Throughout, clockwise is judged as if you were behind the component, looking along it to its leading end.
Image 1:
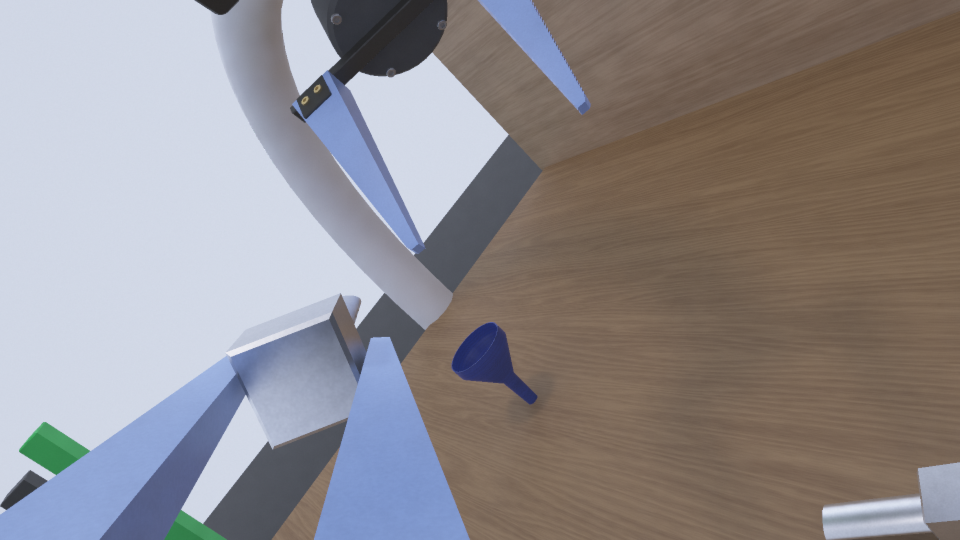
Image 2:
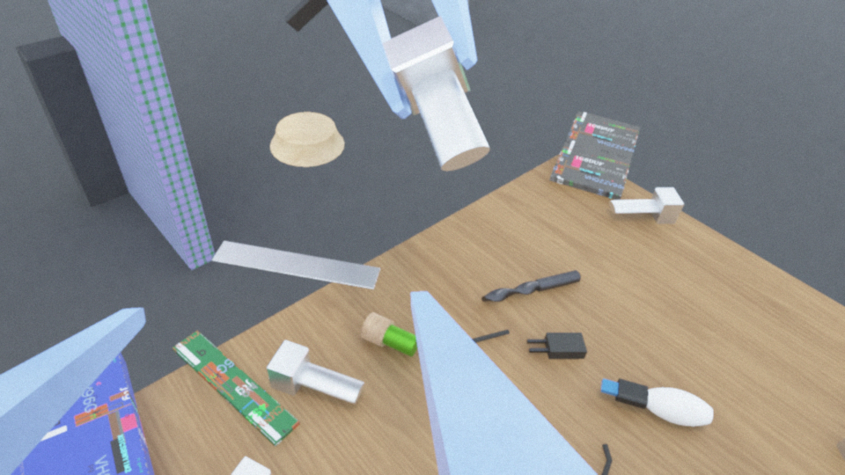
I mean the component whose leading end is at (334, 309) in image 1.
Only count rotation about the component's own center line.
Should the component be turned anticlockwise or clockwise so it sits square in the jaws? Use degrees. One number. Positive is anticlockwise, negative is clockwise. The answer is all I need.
-18
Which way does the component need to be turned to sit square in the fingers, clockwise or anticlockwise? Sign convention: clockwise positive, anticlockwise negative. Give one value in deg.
18
